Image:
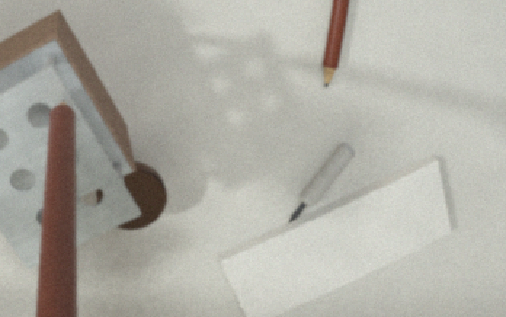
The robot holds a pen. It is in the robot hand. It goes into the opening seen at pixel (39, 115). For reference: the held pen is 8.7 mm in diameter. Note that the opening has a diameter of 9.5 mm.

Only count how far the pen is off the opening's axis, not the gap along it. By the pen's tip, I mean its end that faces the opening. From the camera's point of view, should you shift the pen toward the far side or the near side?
The far side

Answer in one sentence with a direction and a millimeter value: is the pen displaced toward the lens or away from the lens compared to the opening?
It is displaced 6.1 mm toward the lens.

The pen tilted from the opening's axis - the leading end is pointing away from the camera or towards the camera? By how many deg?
Towards, 4.6°
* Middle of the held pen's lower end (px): (63, 101)
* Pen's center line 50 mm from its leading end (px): (60, 173)
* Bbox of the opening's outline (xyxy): [26, 102, 53, 127]
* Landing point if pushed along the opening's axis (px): (63, 101)
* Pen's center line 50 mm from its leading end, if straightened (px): (60, 160)
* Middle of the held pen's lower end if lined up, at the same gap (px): (39, 115)
